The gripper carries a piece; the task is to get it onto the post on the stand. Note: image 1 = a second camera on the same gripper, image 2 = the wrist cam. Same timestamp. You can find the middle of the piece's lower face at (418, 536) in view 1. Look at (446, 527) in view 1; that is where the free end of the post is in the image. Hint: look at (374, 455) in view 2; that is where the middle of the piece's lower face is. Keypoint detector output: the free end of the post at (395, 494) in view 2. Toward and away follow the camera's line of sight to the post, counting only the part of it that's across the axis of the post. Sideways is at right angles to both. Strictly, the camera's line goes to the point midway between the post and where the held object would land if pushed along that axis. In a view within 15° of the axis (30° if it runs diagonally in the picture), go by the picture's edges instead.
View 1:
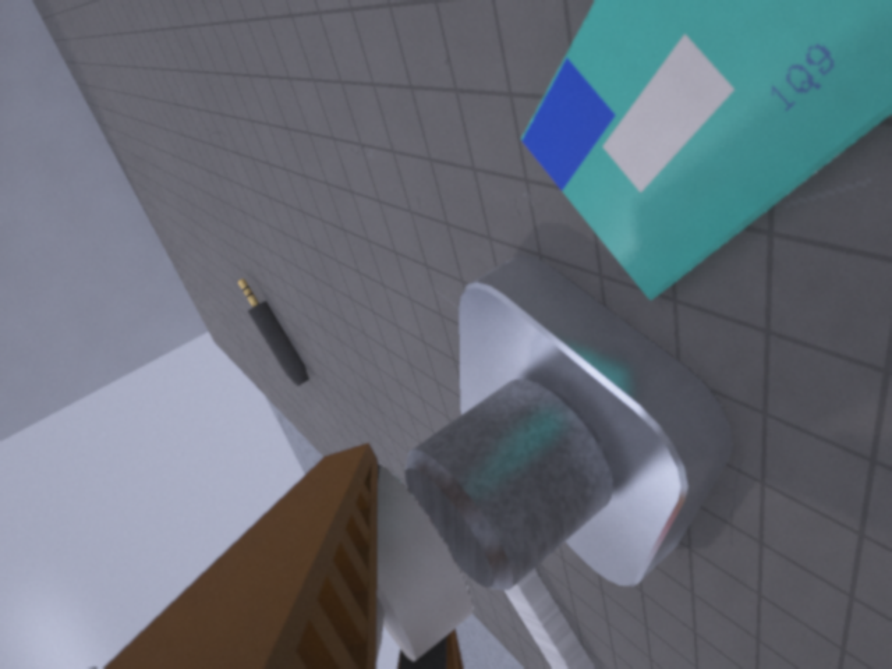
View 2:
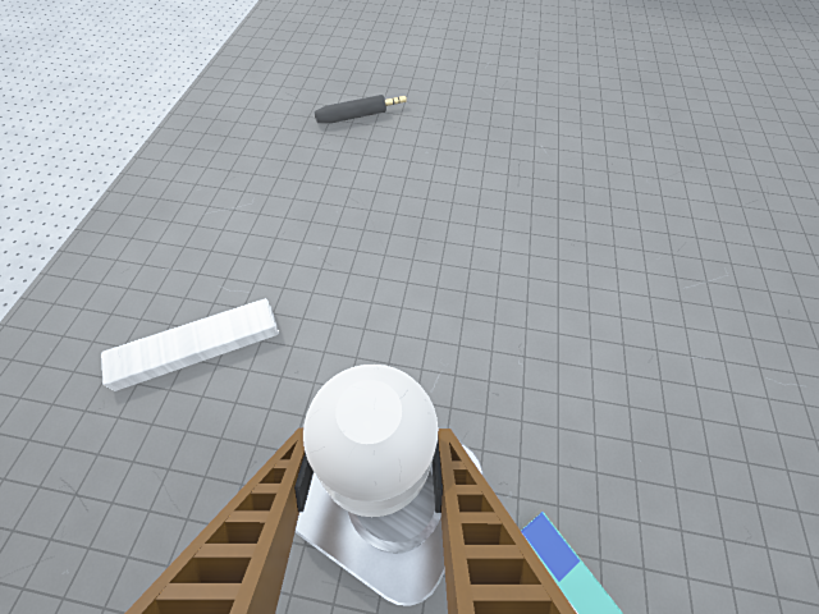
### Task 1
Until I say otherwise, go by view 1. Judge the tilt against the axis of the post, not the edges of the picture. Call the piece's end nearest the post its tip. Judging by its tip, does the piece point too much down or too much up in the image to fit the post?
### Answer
down
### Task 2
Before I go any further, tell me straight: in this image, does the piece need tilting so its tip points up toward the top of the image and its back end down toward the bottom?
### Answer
Yes
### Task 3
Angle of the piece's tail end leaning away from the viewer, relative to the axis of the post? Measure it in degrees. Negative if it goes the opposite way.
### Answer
0
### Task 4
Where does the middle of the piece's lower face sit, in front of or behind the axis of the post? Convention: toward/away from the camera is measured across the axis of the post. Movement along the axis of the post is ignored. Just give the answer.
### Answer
Behind
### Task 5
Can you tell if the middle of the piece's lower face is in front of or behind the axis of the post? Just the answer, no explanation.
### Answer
Behind
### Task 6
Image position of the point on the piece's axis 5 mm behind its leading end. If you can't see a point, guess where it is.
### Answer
(394, 554)
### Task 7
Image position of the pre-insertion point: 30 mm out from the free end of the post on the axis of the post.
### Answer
(274, 661)
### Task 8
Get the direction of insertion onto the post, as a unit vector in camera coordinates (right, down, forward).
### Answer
[0.78, -0.49, 0.39]
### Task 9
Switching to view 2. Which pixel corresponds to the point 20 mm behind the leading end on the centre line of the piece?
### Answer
(372, 433)
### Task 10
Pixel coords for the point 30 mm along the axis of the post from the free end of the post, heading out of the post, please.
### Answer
(393, 472)
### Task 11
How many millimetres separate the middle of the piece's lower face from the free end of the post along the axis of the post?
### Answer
2.1 mm
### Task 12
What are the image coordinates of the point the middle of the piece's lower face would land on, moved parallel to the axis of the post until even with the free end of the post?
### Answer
(375, 457)
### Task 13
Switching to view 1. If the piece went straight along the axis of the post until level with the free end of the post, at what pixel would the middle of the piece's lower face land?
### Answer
(428, 528)
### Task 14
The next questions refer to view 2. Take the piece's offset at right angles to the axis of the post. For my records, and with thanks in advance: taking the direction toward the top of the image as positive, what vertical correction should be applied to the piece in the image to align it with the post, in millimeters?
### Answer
-9.3 mm
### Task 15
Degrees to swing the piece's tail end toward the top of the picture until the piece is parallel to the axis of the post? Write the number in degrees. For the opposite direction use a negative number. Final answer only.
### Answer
-1
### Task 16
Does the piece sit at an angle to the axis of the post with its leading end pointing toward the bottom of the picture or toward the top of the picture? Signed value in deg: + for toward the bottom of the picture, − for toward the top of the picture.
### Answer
1
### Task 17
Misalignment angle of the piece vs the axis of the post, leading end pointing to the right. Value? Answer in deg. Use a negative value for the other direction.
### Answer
-1
